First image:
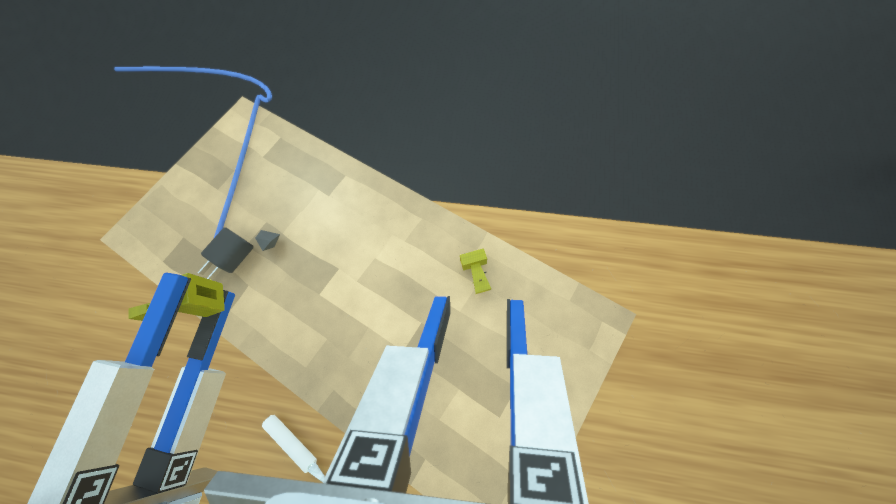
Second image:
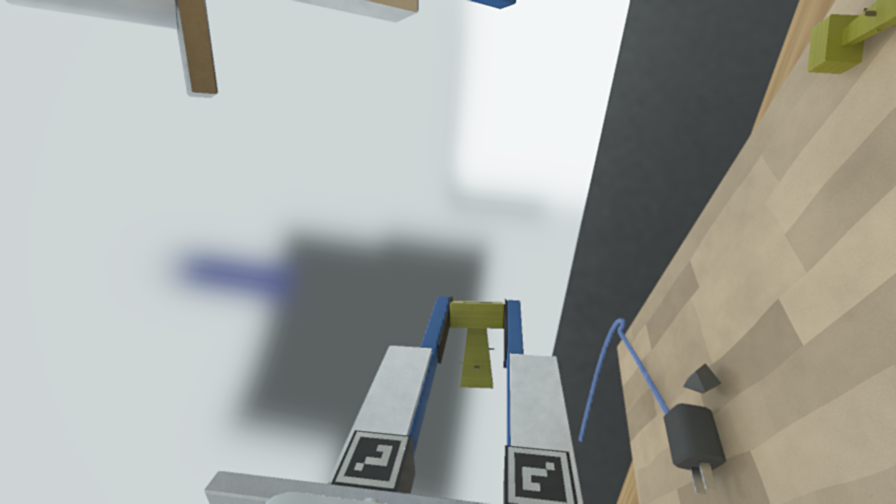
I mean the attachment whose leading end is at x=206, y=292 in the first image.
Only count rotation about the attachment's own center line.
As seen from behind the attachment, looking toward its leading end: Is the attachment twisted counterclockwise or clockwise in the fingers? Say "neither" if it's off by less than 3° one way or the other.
neither
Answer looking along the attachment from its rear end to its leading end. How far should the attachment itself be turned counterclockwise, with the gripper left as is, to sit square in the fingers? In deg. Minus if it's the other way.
1
